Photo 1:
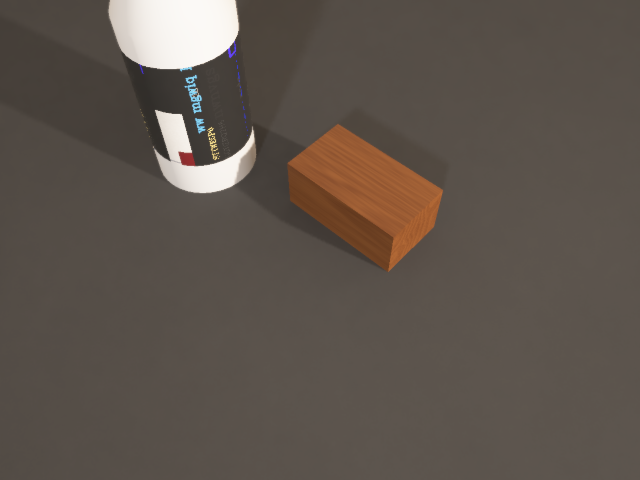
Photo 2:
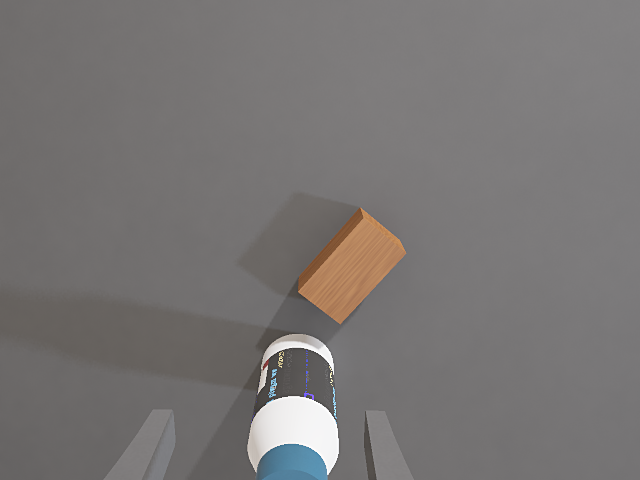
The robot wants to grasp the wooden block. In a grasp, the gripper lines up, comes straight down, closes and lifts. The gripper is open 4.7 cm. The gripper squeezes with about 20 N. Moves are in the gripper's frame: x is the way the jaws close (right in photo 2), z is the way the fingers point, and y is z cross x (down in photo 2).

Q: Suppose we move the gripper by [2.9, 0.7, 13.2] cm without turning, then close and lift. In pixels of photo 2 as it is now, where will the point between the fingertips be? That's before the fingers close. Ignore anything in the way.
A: [350, 267]

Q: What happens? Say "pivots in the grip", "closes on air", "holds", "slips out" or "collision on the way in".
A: holds

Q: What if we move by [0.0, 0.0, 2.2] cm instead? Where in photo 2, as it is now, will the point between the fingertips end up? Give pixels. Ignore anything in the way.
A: [275, 378]

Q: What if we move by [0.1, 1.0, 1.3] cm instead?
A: [276, 427]

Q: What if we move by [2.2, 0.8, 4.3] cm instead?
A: [347, 365]

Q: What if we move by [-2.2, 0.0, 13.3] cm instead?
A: [245, 252]
